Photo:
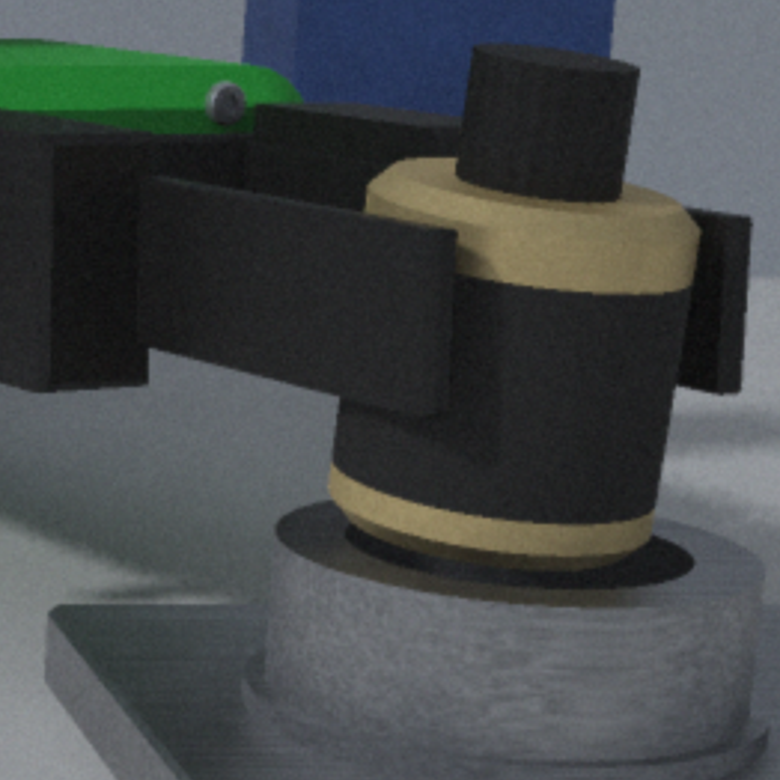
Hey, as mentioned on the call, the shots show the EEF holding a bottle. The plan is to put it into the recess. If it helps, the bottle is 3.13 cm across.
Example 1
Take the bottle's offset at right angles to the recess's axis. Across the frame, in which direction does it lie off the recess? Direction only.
left
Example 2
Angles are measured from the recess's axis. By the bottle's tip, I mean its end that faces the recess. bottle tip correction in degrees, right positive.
3
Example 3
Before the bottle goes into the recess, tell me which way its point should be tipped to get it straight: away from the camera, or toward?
Toward
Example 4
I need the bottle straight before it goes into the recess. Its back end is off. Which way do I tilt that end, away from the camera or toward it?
Away from the camera.
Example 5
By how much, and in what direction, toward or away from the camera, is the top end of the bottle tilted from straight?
2° toward the camera
